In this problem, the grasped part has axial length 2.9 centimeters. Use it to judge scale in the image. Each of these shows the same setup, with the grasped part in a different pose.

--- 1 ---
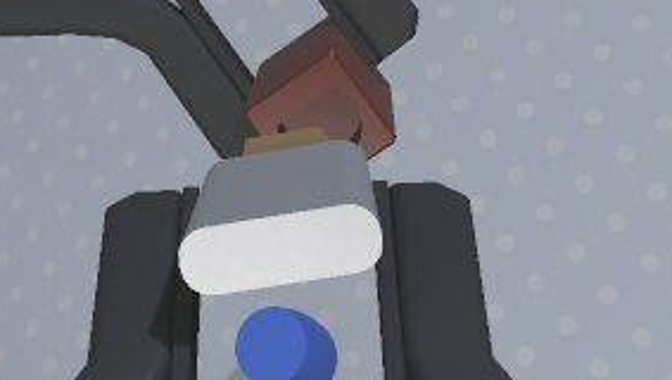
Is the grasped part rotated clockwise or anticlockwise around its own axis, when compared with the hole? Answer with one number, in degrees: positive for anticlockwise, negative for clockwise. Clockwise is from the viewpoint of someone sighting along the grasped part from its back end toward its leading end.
-26
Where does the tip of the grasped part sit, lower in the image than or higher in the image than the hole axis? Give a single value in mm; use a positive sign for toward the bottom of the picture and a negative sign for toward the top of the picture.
-0.4
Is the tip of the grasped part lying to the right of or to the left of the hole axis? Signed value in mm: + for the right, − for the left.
-2.8

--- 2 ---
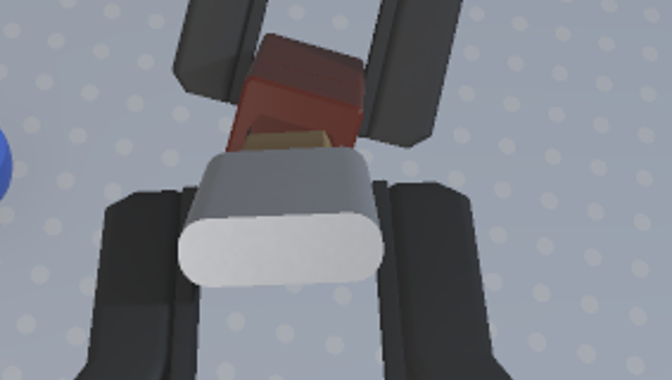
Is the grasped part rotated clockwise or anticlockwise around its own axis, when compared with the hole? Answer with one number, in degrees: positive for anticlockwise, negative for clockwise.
19
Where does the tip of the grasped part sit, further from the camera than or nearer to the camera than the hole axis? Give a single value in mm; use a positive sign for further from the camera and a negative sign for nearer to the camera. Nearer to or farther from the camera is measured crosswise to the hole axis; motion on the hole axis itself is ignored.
0.1

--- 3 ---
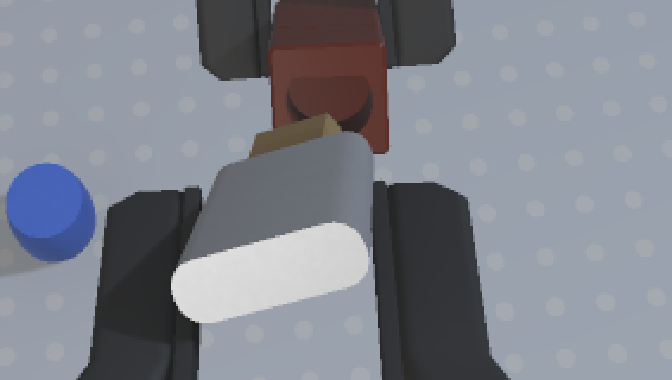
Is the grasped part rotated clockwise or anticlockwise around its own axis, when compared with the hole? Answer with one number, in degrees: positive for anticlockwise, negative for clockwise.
16
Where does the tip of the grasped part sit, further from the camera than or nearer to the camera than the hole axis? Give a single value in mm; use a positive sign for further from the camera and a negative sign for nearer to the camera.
1.6
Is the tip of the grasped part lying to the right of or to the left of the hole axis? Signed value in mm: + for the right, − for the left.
-3.0
